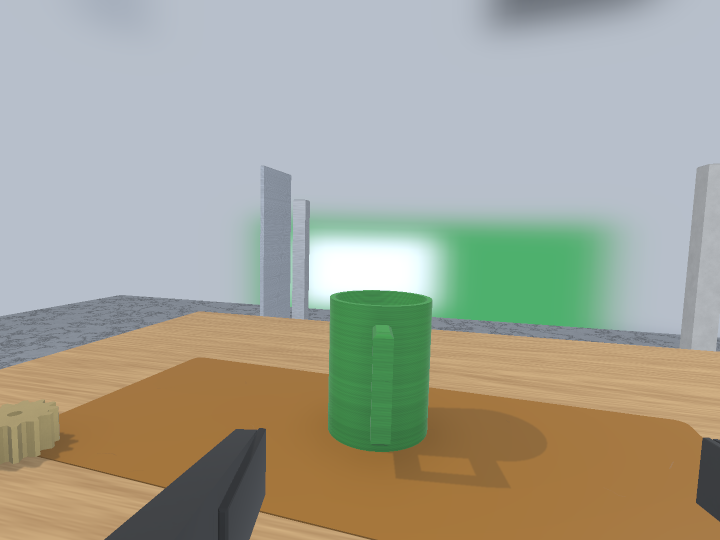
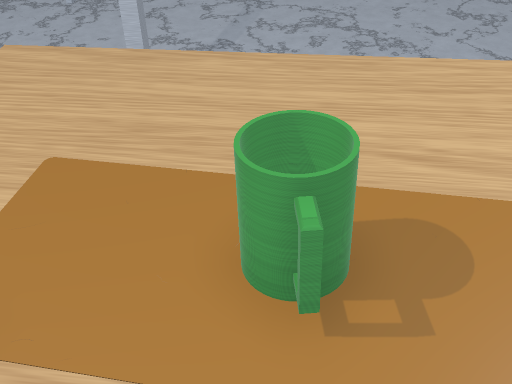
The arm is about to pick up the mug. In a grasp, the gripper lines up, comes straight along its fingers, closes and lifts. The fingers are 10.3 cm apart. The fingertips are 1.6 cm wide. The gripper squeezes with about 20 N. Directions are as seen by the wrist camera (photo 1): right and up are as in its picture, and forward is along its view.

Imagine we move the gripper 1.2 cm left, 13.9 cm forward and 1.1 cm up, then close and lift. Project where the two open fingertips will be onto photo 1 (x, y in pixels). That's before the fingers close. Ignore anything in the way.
(299, 330) and (479, 335)

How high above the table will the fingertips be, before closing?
8.7 cm

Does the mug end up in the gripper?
No

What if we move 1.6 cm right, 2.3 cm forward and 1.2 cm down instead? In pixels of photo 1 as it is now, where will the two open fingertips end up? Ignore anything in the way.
(339, 464) and (688, 471)

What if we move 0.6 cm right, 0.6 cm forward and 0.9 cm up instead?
(295, 413) and (704, 422)
